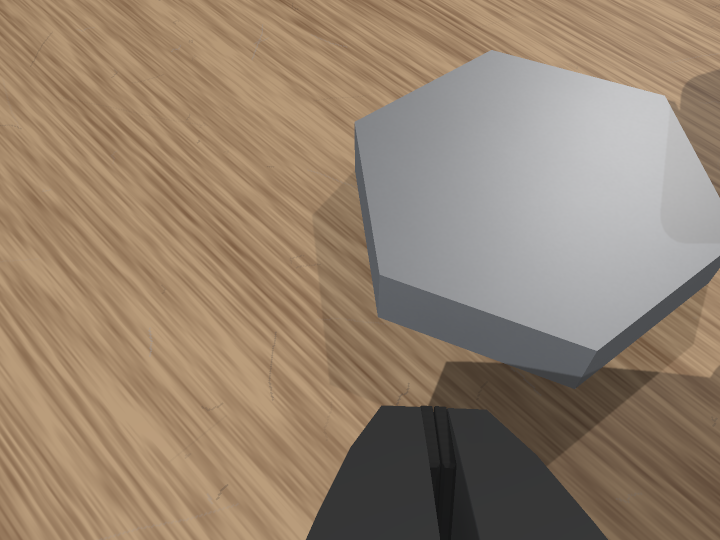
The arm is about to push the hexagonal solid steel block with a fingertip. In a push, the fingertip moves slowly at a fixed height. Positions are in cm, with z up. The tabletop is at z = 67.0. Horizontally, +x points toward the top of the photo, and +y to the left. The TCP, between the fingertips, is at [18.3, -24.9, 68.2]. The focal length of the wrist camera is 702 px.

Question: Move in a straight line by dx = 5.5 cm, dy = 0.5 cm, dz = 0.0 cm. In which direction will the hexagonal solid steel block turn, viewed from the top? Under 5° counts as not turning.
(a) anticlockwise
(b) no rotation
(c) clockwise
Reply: c

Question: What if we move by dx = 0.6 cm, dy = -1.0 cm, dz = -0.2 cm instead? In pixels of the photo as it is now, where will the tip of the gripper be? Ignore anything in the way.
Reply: [483, 415]
